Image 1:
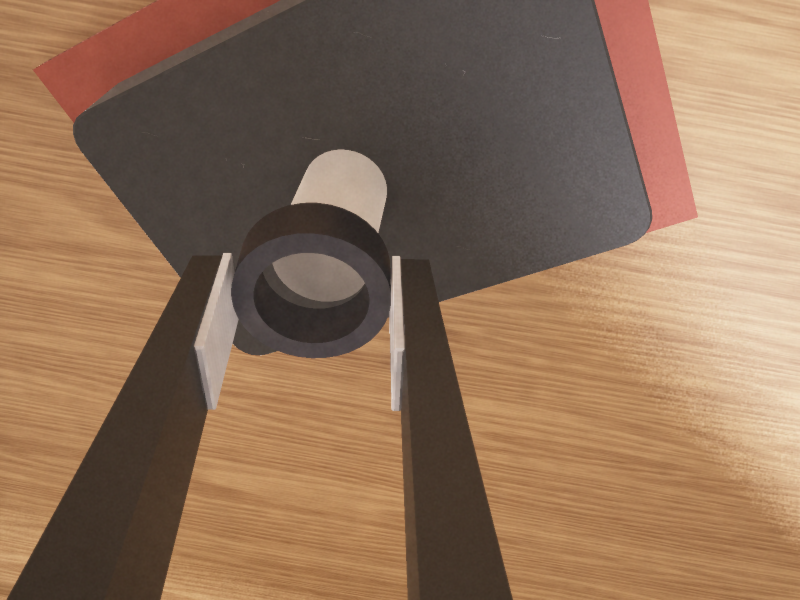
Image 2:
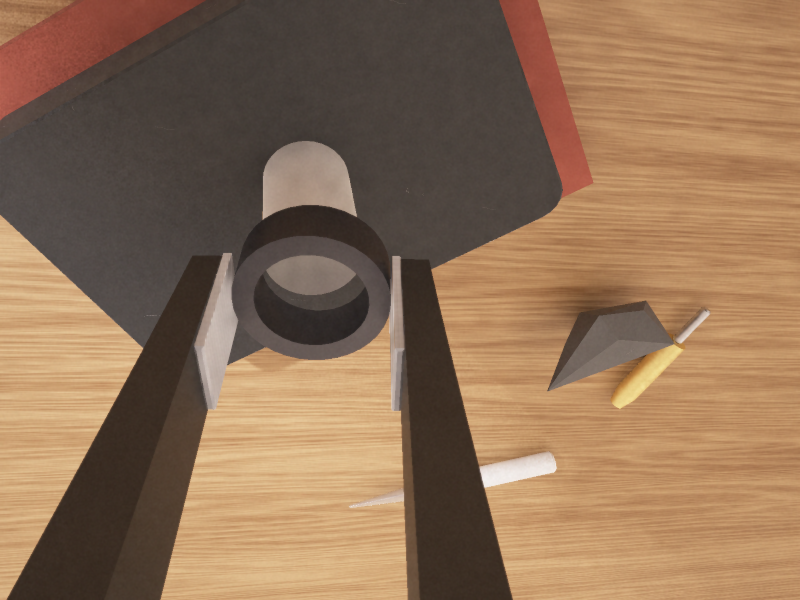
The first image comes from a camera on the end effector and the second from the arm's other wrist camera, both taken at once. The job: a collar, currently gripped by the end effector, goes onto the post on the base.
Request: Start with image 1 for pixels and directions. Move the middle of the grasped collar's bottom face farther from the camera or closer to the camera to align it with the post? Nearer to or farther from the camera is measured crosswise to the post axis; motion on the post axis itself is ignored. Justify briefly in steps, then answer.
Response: Image 1: leading end at (315, 266), post at (320, 262)
Image 2: leading end at (315, 268), post at (313, 255)
Let g be the gap along the axis, d the offset away from image 1's camera, and s the offset to the right in image 1
s ≈ -0.6 mm
In image 1 it looks 1.2 mm out along the axis: 0.6 g + 0.8 d = 1.2
In image 2 it looks 2.8 mm out along the axis: 0.57 g - 0.77 d - 0.27 s = 2.8
Solving: g = 3.3 mm, d = -1.0 mm
Answer: farther
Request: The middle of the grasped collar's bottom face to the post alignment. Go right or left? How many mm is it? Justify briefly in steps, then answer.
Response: Leading end at (315, 266), post at (320, 262)
Gap along the axis ≈ 3.3 mm
Pushed straight on, it lands at (318, 258)
Its miss has a component of 2.8 px left
Scale that way ≈ 4.64 px/mm
Offset = 2.8 / 4.64 = 0.6 mm
Answer: 0.6 mm right
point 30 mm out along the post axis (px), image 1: (288, 355)
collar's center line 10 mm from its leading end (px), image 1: (312, 295)
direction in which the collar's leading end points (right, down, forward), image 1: [-0.03, -0.62, 0.78]
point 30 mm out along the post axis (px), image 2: (322, 350)
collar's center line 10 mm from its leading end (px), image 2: (312, 297)
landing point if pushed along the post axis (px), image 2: (315, 259)
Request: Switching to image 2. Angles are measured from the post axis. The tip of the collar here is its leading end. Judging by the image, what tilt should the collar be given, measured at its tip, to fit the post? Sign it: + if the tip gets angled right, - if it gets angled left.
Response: -7°
